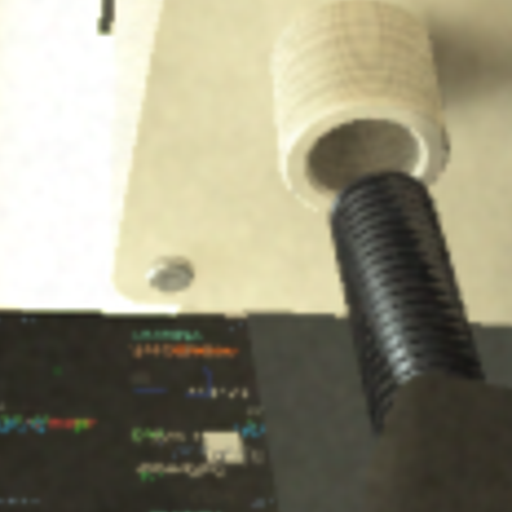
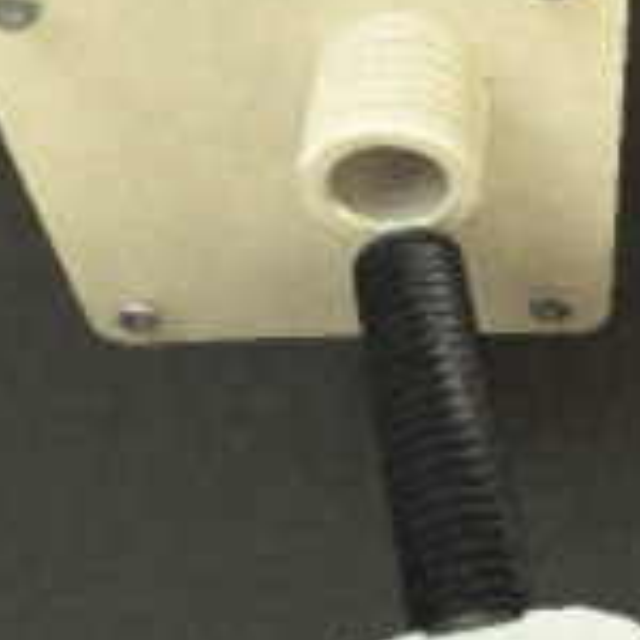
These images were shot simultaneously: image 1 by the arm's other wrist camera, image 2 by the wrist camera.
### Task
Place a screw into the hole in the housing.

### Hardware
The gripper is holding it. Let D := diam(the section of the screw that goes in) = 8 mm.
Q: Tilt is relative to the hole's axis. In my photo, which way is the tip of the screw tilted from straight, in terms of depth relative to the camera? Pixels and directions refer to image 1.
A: Away from the camera
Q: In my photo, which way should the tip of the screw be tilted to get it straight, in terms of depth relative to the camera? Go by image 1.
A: Toward the camera
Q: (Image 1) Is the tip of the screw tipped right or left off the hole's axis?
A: Left
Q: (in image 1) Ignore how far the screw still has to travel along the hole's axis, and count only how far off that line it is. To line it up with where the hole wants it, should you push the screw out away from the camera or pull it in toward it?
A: Push out
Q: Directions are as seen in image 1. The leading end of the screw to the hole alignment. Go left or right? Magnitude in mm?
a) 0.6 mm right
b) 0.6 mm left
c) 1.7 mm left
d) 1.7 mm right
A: b
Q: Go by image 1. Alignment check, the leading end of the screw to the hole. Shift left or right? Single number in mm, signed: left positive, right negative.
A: 0.6
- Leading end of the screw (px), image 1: [380, 210]
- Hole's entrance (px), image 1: [365, 162]
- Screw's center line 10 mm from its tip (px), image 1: [401, 294]
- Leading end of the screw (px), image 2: [406, 261]
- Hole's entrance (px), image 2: [388, 190]
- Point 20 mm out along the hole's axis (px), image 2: [366, 421]
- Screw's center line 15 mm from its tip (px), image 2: [438, 437]
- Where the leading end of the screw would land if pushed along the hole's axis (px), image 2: [413, 189]
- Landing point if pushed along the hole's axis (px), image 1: [371, 146]
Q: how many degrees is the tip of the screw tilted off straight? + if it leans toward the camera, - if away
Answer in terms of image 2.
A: -3°
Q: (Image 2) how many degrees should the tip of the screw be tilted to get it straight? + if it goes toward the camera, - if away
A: +3°
